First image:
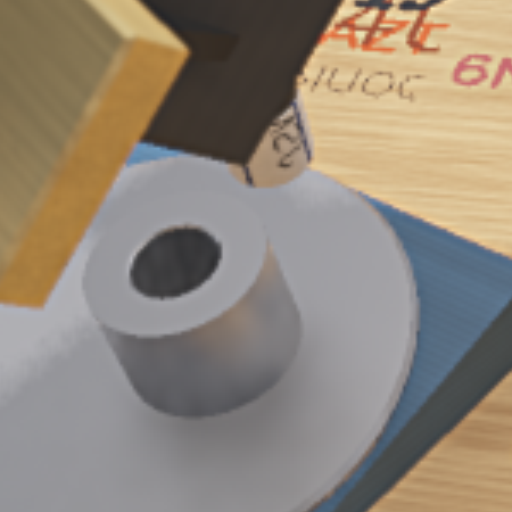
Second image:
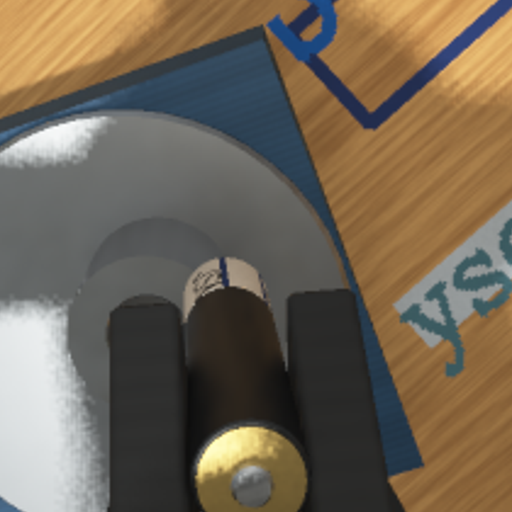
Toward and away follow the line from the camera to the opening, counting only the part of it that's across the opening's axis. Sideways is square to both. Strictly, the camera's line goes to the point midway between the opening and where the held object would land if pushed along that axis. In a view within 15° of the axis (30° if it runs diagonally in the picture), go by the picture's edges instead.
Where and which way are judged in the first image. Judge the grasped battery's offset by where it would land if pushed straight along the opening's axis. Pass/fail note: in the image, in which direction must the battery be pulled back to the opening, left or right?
Left

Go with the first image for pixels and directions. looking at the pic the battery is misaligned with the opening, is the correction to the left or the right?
to the left

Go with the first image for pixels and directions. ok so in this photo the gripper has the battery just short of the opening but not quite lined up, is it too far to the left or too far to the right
too far to the right

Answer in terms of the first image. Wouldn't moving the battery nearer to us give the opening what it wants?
No
